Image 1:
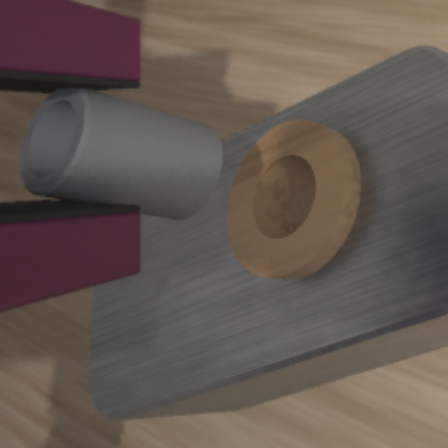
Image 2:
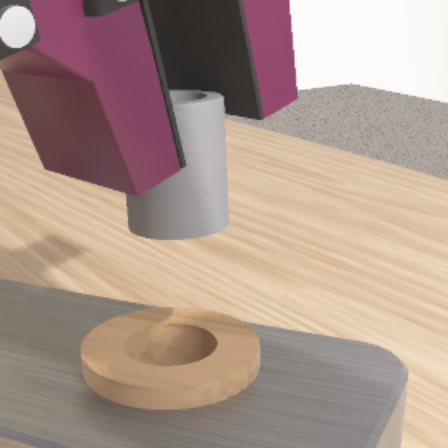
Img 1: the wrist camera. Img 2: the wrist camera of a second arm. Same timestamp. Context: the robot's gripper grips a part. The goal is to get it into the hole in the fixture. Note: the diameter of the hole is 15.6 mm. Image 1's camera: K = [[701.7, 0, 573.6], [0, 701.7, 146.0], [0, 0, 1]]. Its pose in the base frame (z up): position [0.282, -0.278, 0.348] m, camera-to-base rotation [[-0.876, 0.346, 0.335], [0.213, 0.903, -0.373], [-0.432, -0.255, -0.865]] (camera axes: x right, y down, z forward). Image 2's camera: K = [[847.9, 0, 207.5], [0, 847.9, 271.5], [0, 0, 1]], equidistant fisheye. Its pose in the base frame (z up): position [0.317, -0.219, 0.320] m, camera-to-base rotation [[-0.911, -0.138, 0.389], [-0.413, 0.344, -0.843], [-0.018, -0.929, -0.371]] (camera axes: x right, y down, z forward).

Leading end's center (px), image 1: [189, 171]
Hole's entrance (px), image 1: [283, 196]
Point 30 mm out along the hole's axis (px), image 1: [121, 156]
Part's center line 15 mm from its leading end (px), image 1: [87, 146]
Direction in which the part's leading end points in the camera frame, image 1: [0.46, 0.25, 0.85]
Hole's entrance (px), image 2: [169, 343]
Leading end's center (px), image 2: [178, 224]
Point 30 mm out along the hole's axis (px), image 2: [163, 166]
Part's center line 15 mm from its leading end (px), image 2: [173, 127]
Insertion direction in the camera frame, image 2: [0.02, 0.93, 0.37]
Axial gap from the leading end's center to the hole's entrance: 21.4 mm
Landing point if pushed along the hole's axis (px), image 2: [182, 350]
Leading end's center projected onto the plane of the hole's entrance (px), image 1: [296, 197]

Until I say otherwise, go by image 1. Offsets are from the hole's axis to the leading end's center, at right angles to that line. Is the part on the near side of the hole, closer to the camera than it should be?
Yes

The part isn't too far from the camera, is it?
No, it isn't.

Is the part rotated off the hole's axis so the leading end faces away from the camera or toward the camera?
Toward

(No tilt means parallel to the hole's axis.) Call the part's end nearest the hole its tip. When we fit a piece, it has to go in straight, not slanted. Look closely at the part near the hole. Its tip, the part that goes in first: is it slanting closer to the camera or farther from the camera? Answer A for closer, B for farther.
A

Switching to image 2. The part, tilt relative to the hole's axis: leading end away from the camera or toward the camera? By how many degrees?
Toward, 1 degree

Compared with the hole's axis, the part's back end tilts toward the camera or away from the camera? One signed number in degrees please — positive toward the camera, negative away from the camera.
-1
